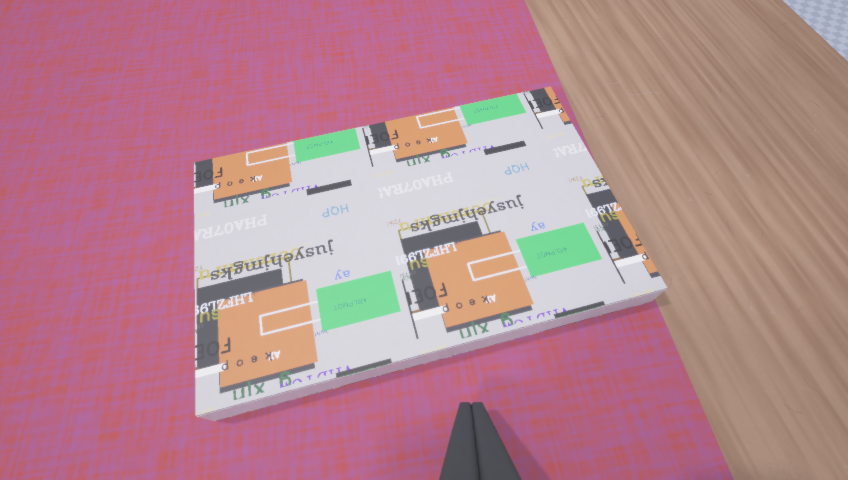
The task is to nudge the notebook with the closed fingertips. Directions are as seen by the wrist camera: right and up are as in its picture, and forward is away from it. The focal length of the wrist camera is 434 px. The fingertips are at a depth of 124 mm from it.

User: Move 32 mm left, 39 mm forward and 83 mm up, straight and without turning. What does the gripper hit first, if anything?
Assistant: The notebook
